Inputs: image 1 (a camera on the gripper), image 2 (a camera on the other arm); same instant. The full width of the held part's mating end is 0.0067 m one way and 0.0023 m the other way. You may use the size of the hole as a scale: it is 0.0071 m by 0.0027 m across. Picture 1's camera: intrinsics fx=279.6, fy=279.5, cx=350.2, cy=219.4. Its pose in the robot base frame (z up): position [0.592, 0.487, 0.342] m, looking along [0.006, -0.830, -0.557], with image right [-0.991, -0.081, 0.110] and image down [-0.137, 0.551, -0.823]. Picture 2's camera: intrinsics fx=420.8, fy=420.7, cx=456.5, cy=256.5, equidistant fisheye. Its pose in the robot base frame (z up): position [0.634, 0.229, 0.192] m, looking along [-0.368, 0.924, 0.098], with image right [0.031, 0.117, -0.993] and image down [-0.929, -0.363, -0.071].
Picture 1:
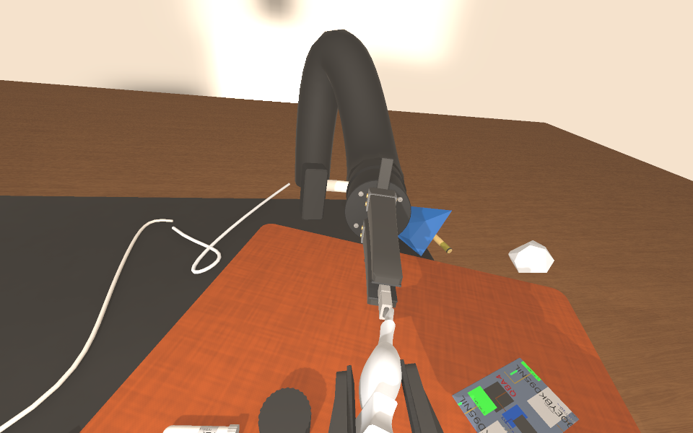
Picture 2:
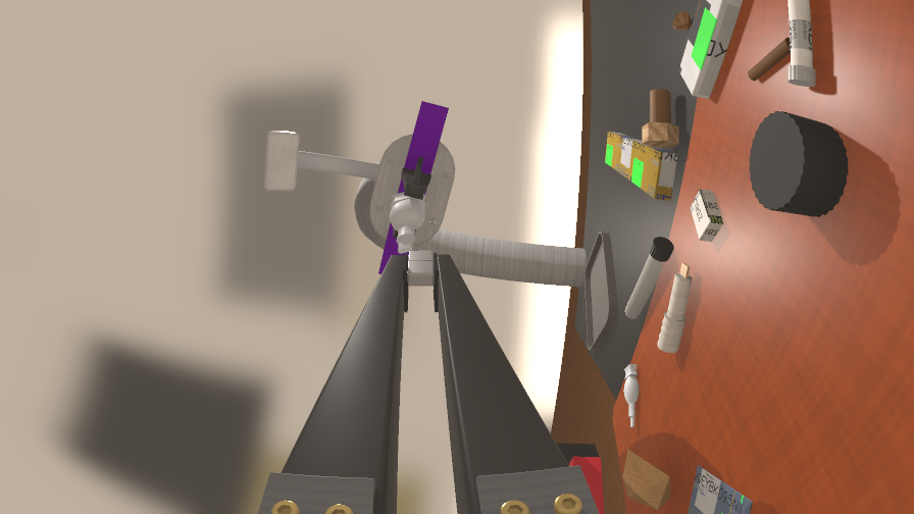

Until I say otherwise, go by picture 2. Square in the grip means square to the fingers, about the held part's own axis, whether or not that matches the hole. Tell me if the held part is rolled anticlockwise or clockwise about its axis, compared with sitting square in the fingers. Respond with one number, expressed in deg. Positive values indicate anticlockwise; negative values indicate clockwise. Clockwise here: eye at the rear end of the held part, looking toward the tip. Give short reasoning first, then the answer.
Across its tip, its midline runs from (398, 252) to (412, 248)
Square in the fingers, that would run from (397, 248) to (412, 252)
So it's rolled about 30° clockwise
Final answer: -30
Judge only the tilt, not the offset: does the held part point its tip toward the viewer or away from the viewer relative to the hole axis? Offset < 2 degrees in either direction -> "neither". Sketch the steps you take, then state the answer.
Tip at (405, 250)
50 mm back along its center line: (408, 204)
If it were straight, that would be at (408, 218)
The difference has a component of 14.6 px toward the viewer
At about 1.75 px/mm, that's 14.6 / 1.75 = 8.3 mm
Its rear end leans asin(8.3 / 50) = 10° that way, so its tip points away from the viewer
Final answer: Away
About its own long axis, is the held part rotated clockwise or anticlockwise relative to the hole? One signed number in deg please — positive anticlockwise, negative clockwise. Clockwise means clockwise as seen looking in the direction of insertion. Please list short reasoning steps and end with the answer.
Across its tip, its midline runs from (398, 252) to (412, 248)
Matched to the hole, that would run from (397, 250) to (412, 250)
So it's rolled about 15° clockwise
Final answer: -15
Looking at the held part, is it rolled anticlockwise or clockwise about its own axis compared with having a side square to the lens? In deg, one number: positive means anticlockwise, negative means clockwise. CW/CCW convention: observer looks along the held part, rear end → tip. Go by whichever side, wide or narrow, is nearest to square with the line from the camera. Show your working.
Across its tip, its midline runs from (398, 252) to (412, 248)
Square to the camera, that would run from (397, 249) to (412, 250)
So it's rolled about 19° clockwise
Final answer: -19
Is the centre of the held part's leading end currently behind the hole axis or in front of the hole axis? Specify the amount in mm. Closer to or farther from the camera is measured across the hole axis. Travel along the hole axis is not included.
Behind, 0.6 mm
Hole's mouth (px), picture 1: (385, 312)
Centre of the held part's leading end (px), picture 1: (389, 312)
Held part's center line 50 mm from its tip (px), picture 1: (374, 415)
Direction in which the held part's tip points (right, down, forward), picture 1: [0.22, -0.35, 0.91]
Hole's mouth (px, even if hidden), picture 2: (420, 256)
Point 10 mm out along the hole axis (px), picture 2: (420, 248)
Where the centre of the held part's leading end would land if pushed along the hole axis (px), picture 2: (404, 257)
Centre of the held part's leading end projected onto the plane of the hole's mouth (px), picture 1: (388, 301)
